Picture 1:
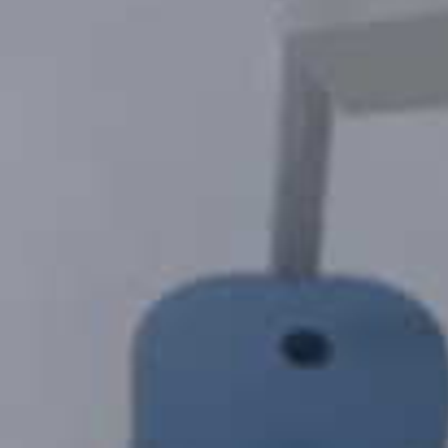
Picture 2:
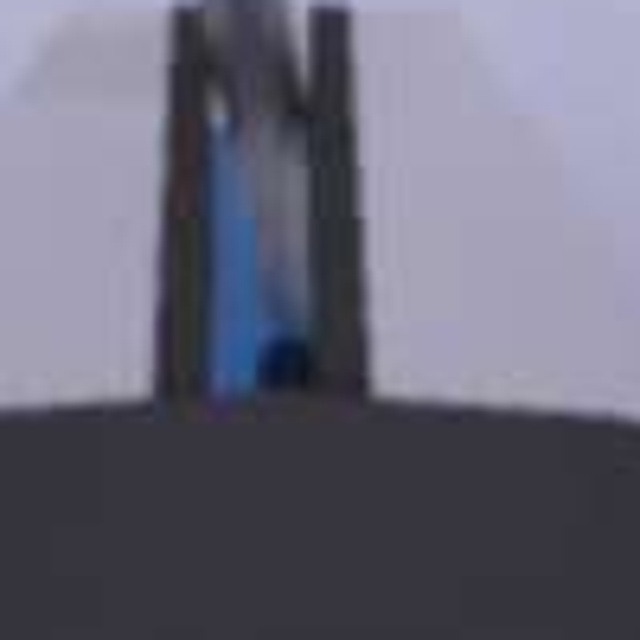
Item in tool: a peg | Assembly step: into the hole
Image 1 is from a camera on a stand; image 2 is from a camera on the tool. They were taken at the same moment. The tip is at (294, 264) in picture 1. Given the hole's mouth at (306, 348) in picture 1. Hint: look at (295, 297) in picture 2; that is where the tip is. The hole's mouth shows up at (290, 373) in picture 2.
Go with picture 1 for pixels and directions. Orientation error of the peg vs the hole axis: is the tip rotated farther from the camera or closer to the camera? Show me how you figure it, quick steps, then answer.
Tip at (294, 264)
20 mm back along its center line: (306, 106)
If it were straight, that would be at (308, 96)
The difference has a component of 9.3 px closer to the camera
At about 9.15 px/mm, that's 9.3 / 9.15 = 1.0 mm
Its tail end leans asin(1.0 / 20) = 3° that way, so its tip points farther from the camera
Answer: farther

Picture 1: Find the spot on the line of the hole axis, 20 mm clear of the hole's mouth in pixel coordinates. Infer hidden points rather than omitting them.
(320, 190)

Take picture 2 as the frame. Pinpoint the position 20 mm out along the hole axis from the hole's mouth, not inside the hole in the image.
(290, 278)

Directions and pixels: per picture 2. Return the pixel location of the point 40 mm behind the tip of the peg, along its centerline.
(254, 48)

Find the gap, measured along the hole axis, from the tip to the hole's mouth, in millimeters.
10.4 mm

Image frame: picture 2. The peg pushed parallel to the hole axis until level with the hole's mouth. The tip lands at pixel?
(295, 345)

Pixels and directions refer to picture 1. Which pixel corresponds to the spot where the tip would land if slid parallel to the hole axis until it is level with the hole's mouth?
(288, 344)
